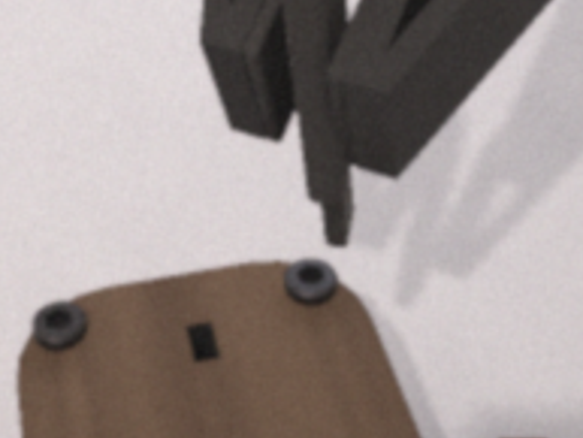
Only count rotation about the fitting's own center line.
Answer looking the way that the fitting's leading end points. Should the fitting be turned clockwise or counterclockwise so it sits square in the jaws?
clockwise
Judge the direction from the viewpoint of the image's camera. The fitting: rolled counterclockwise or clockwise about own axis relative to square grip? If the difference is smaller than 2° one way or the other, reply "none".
counterclockwise
